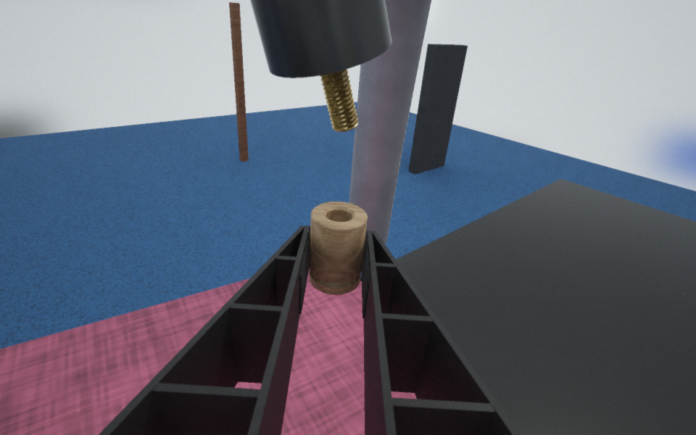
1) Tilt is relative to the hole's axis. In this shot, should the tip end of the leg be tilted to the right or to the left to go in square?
It should be tilted to the left.

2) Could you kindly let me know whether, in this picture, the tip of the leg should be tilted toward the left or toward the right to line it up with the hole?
The tip should be tilted toward the left.

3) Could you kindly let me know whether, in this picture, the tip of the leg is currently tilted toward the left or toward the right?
The tip is tilted toward the right.

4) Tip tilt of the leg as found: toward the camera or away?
As found, the tip is tilted 10.2° away from the camera.

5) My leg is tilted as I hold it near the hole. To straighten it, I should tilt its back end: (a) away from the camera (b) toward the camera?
a

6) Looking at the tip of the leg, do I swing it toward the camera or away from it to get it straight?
Toward
